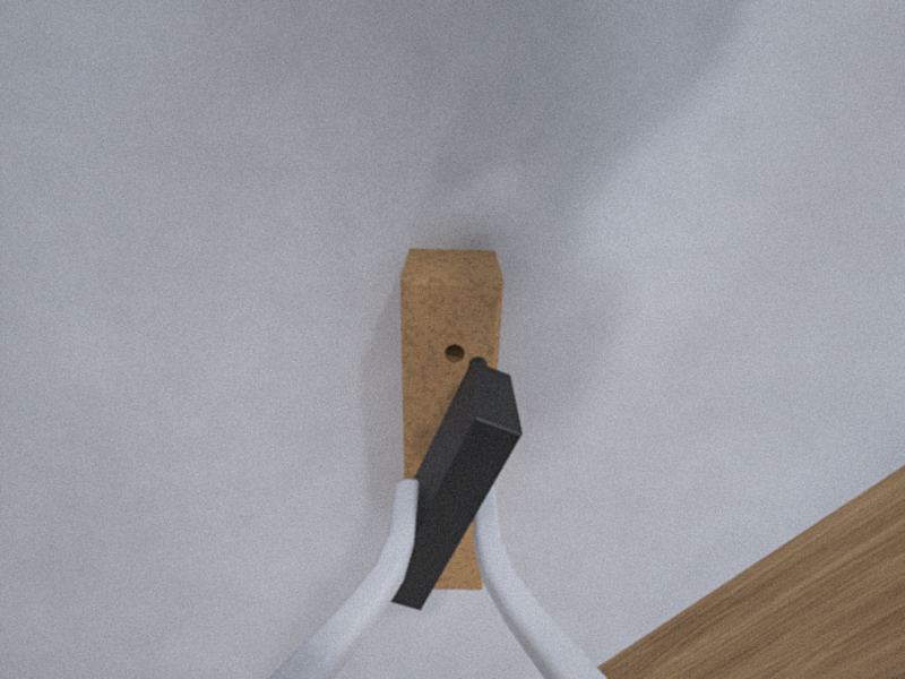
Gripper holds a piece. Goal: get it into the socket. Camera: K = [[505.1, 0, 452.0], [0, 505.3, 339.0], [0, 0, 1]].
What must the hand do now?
Turn the piece 21 deg counterclockwise, as seen from its tail end. Shift the piece 1.5 mm right and 2.6 mm away from the camera. Then push it straight in.
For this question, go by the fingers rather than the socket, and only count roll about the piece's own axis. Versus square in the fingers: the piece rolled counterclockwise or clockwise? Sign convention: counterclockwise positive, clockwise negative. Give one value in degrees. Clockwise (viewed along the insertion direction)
-21
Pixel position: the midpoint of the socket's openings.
[452, 416]
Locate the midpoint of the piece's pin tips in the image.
[447, 425]
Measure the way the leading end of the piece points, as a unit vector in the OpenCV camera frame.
[0.00, -0.42, 0.91]
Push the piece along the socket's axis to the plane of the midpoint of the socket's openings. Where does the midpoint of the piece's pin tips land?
[447, 409]
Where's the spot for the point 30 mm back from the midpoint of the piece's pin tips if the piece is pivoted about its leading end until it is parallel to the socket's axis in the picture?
[445, 496]
